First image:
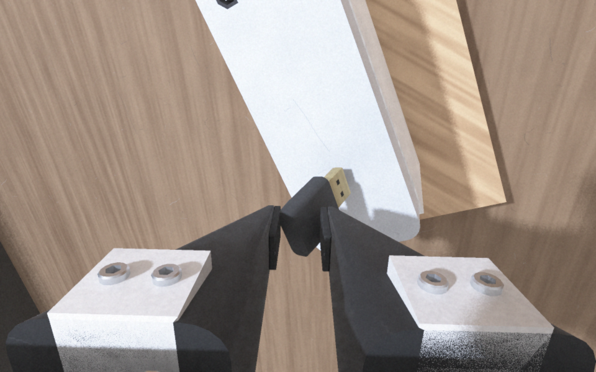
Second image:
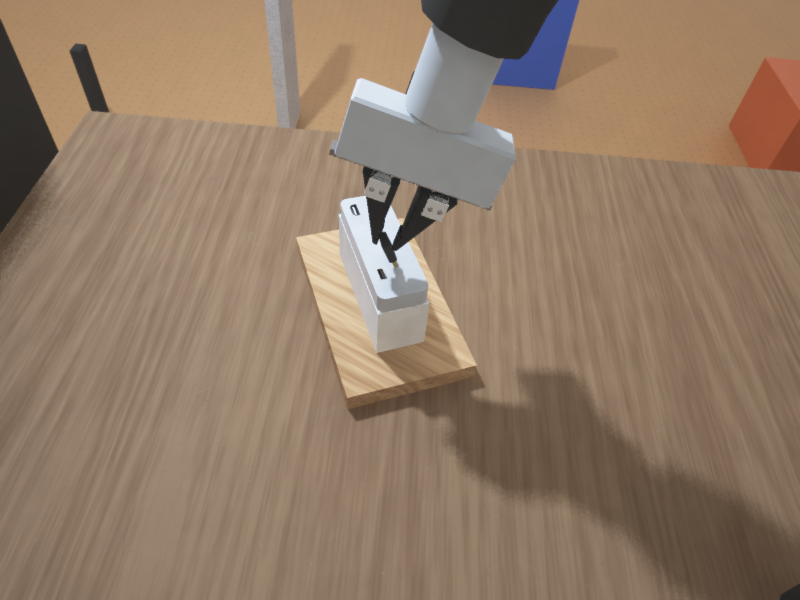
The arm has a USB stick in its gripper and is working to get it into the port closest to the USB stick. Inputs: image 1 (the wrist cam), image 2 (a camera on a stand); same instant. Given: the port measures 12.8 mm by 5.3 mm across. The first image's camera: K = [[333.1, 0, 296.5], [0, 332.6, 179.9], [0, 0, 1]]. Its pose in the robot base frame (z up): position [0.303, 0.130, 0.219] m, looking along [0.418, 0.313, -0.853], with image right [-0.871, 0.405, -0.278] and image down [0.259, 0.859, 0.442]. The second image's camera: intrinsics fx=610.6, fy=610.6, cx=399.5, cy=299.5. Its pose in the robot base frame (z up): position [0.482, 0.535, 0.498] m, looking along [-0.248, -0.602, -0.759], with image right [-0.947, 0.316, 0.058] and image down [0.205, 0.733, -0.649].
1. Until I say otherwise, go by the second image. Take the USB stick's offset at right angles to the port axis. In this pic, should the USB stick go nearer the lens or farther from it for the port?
Nearer

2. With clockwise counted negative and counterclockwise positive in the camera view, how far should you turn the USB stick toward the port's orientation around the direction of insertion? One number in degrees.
+5.4°

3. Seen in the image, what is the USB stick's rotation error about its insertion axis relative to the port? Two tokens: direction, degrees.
clockwise 5.4

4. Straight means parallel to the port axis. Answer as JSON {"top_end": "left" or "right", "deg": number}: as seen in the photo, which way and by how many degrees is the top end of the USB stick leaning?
{"top_end": "left", "deg": 19.0}

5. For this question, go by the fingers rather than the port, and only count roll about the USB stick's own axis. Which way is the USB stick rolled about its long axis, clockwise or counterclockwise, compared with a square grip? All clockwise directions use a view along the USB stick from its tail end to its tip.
Counterclockwise

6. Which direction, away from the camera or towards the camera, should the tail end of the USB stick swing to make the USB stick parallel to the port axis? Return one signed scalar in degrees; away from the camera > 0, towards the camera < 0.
8.8
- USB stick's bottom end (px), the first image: (342, 180)
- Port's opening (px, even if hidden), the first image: (317, 198)
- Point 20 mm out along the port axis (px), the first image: (305, 224)
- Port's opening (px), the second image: (381, 273)
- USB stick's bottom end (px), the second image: (395, 262)
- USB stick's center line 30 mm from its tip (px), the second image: (385, 242)
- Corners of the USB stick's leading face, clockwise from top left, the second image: (391, 258), (395, 256), (399, 266), (394, 268)
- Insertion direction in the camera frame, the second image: [-0.06, 0.65, 0.76]
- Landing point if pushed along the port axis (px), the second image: (394, 265)
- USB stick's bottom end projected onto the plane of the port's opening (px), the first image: (343, 175)
